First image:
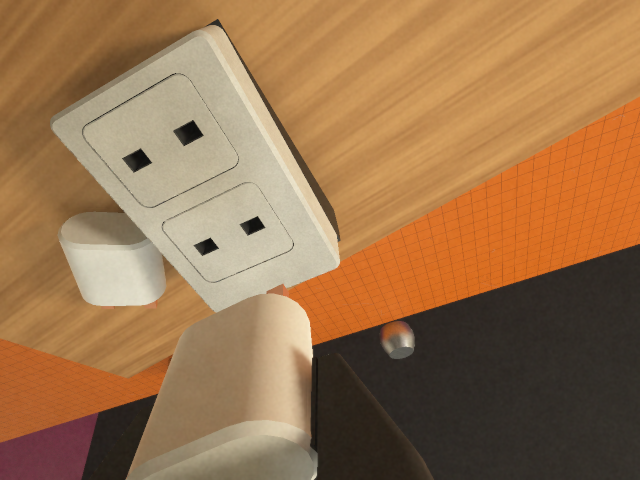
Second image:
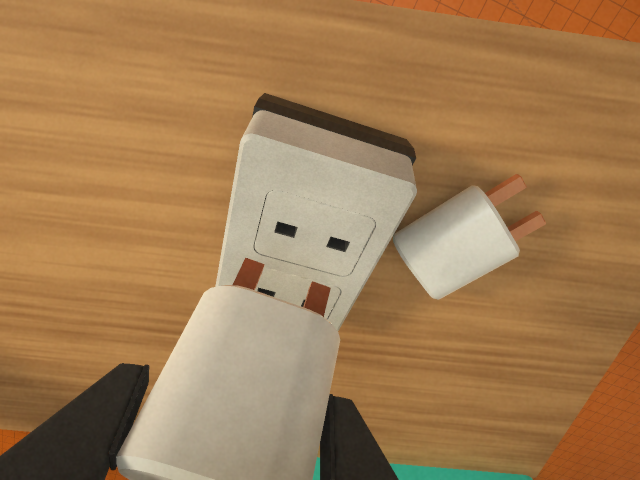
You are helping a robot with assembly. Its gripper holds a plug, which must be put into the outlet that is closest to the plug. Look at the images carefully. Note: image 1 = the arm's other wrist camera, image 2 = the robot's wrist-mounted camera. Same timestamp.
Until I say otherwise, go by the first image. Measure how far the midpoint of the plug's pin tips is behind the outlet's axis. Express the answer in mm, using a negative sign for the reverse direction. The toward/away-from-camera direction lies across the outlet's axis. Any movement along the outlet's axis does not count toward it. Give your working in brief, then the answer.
The first image: tip at (249, 304), outlet at (229, 236)
The second image: tip at (287, 275), outlet at (312, 237)
Let g be the gap along the axis, d the offset away from the first image's camera, and s the offset to the right in the first image
s ≈ 12.8 mm
In the first image it looks 20.1 mm out along the axis: 0.57 g + 0.82 d - 0.06 s = 20.1
In the second image it looks 13.1 mm out along the axis: 0.66 g - 0.46 d - 0.6 s = 13.1
Solving: g = 33.2 mm, d = 2.4 mm
Final answer: 2.4
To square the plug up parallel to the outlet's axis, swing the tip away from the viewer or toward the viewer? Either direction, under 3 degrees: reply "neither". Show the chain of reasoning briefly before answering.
Tip at (249, 304)
50 mm back along its center line: (229, 435)
If it were straight, that would be at (222, 454)
The difference has a component of 17.6 px toward the viewer
At about 2.43 px/mm, that's 17.6 / 2.43 = 7.2 mm
Its rear end leans asin(7.2 / 50) = 8° that way, so its tip points away from the viewer
Final answer: Toward
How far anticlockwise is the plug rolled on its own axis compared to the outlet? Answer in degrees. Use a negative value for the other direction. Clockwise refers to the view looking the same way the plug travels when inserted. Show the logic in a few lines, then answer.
Across its tip, its midline runs from (213, 321) to (285, 287)
Matched to the outlet, that would run from (213, 321) to (285, 287)
So it's rolled about 0°
Final answer: 0
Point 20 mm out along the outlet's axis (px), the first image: (219, 266)
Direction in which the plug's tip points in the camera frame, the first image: [-0.08, -0.43, 0.90]
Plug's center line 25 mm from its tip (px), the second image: (262, 344)
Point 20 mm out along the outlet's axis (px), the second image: (306, 272)
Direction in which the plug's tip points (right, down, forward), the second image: [0.21, -0.69, 0.69]
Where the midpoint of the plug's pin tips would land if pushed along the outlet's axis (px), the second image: (300, 212)
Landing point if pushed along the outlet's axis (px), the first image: (259, 248)
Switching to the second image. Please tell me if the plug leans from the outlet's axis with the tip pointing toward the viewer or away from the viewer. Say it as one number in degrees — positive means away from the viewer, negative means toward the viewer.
-5
